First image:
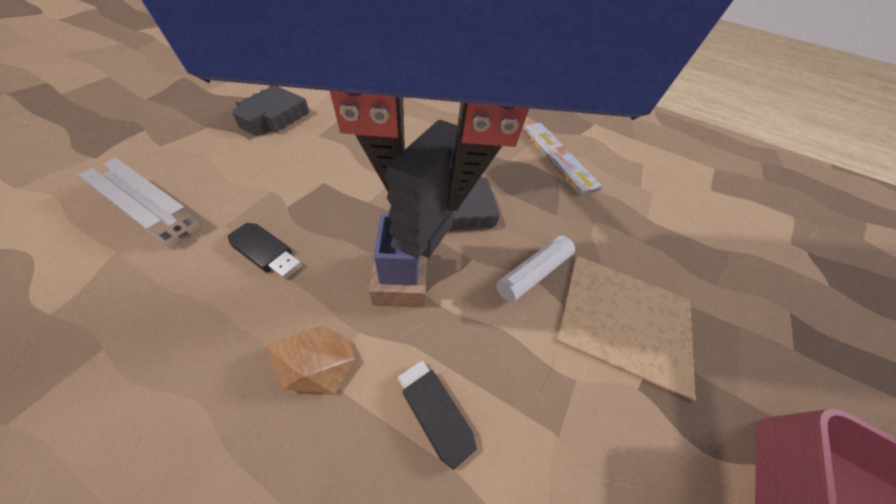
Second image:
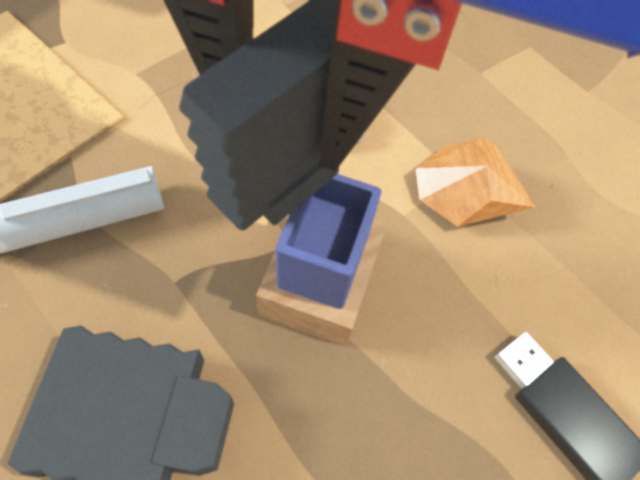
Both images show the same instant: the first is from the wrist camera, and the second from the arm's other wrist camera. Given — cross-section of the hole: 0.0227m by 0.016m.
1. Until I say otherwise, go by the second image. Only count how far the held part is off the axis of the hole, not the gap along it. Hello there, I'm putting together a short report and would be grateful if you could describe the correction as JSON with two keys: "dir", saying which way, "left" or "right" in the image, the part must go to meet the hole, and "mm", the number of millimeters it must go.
{"dir": "right", "mm": 12.0}
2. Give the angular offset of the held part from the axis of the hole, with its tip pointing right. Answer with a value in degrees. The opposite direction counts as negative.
+1
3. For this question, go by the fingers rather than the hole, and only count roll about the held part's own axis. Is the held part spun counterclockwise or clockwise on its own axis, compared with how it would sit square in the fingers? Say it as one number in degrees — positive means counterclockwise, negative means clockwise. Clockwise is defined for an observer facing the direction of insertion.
-27
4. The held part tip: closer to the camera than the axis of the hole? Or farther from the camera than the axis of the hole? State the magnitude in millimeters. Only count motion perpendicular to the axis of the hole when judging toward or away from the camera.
7.2 mm farther
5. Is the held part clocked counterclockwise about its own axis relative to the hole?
No
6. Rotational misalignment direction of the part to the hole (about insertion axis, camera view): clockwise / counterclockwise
clockwise
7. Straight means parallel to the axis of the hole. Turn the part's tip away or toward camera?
toward
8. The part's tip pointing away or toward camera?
away
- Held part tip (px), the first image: [426, 240]
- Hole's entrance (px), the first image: [398, 234]
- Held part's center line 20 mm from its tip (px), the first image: [427, 209]
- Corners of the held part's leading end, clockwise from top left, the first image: [423, 223], [446, 233], [428, 258], [404, 247]
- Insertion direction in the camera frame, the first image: [-0.09, 0.57, 0.81]
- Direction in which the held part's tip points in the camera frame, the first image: [-0.09, 0.63, 0.77]
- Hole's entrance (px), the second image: [330, 217]
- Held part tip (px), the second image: [286, 186]
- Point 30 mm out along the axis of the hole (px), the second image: [341, 149]
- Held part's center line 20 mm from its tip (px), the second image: [285, 144]
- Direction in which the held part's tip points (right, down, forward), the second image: [-0.05, 0.39, 0.92]
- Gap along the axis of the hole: 1.7 mm
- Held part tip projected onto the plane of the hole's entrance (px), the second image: [286, 189]
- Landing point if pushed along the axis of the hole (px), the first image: [426, 242]
